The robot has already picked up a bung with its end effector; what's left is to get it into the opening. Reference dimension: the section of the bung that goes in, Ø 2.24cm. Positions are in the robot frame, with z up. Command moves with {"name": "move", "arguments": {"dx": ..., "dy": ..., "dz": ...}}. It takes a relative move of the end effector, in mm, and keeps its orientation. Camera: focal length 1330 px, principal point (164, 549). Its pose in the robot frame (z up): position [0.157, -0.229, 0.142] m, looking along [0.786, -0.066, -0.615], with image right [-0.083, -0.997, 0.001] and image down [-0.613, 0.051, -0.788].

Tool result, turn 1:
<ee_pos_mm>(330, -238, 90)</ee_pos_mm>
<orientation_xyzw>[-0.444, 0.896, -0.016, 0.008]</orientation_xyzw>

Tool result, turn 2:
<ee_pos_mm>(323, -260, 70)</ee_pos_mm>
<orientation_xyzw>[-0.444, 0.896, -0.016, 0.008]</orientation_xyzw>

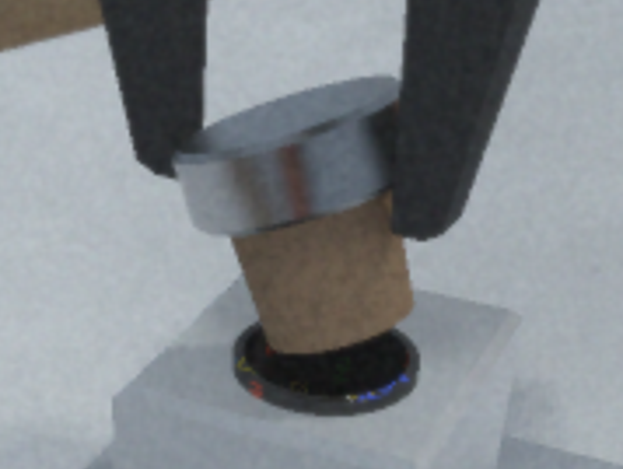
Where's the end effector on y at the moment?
-260 mm
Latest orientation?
[-0.444, 0.896, -0.016, 0.008]
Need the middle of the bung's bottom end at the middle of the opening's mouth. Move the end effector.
{"name": "move", "arguments": {"dx": 0, "dy": 2, "dz": -5}}
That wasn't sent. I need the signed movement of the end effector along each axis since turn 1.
(-7, -22, -20)
